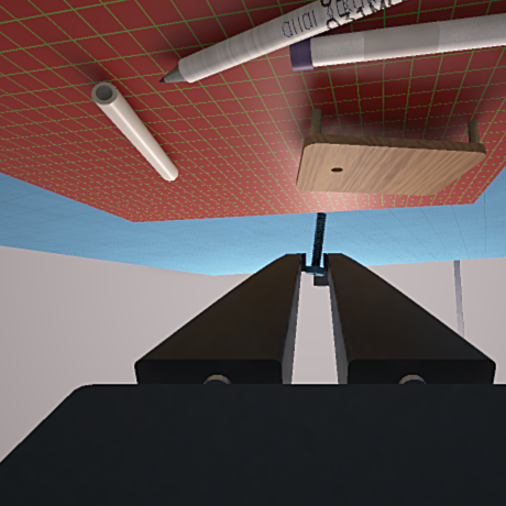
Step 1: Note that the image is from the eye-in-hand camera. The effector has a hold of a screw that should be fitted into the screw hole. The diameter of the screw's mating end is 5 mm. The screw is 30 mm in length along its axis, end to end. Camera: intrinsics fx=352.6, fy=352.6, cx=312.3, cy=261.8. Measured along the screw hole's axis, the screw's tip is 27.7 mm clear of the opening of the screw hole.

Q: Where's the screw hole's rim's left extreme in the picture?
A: (331, 170)
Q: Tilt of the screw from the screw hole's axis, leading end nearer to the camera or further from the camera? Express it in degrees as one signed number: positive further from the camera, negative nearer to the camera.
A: 1
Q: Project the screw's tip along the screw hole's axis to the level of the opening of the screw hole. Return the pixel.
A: (321, 159)
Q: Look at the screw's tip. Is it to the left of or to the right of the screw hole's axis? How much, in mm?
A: Left, 7.9 mm
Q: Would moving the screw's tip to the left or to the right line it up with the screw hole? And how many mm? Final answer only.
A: Right, 7.9 mm
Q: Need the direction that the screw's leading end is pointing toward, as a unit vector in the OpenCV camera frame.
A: [0.12, -0.98, 0.15]
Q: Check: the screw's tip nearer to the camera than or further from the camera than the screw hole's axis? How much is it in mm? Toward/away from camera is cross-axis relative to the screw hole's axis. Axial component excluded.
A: Nearer, 13.0 mm
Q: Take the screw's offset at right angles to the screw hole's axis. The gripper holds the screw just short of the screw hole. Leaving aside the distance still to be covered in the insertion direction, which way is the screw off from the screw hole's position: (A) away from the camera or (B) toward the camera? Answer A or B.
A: B
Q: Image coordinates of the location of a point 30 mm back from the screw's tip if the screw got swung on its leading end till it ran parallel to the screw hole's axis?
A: (322, 274)
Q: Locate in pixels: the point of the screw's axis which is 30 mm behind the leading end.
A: (314, 274)
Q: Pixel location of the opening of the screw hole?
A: (337, 170)
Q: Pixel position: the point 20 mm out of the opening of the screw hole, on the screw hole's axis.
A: (337, 206)
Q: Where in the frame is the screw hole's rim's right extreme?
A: (342, 169)
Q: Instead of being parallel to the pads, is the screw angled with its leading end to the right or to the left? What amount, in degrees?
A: Right, 7°
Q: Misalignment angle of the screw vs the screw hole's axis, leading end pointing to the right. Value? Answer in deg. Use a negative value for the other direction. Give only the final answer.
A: 7
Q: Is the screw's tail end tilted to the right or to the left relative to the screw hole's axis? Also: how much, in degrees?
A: Left, 7°
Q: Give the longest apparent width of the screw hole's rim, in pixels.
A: 12 px
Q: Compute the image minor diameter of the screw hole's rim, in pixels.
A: 5 px
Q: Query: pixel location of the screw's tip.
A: (321, 213)
